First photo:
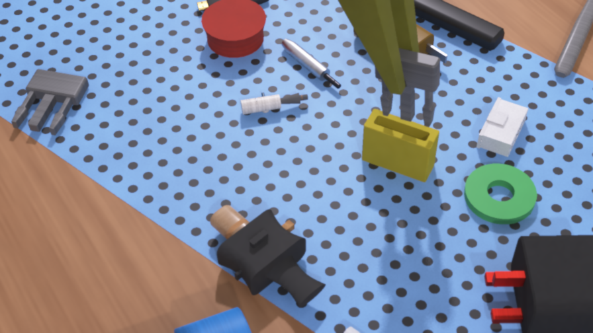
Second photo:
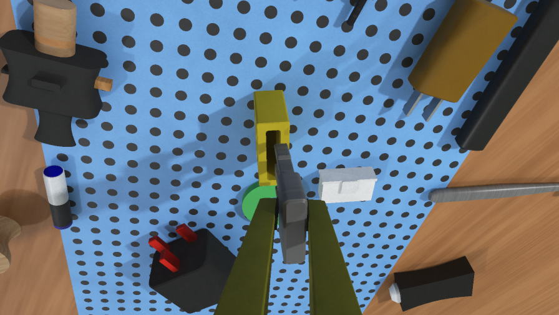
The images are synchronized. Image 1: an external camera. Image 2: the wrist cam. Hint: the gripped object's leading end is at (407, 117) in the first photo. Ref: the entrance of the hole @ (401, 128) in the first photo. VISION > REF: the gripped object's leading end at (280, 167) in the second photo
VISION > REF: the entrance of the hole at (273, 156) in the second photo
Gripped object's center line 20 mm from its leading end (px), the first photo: (407, 90)
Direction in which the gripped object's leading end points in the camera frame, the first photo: [0.10, 0.69, 0.72]
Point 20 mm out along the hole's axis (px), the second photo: (277, 184)
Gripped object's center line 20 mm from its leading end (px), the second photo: (286, 193)
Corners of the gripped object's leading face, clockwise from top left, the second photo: (274, 144), (287, 143), (287, 189), (275, 190)
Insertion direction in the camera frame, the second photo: [-0.10, -0.64, 0.76]
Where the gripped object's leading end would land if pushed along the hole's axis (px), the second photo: (279, 159)
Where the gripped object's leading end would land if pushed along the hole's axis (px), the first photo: (406, 125)
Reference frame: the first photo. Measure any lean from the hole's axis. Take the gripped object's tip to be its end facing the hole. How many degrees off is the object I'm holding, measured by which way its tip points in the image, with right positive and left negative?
5°
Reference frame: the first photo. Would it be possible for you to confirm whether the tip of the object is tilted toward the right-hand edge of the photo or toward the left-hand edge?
It is tilted toward the right-hand edge.
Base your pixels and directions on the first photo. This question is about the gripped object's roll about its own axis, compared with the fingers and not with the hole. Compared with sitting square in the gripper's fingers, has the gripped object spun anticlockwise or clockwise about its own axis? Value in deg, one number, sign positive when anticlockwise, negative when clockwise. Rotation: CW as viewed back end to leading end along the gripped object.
1
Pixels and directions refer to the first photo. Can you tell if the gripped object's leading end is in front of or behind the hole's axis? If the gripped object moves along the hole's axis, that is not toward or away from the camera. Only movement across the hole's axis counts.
Behind
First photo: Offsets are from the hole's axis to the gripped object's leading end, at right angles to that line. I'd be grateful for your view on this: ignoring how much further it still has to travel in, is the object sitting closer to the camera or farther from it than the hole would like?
farther
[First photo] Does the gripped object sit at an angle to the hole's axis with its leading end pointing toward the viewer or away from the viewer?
Toward
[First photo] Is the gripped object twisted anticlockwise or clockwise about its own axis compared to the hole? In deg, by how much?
0°
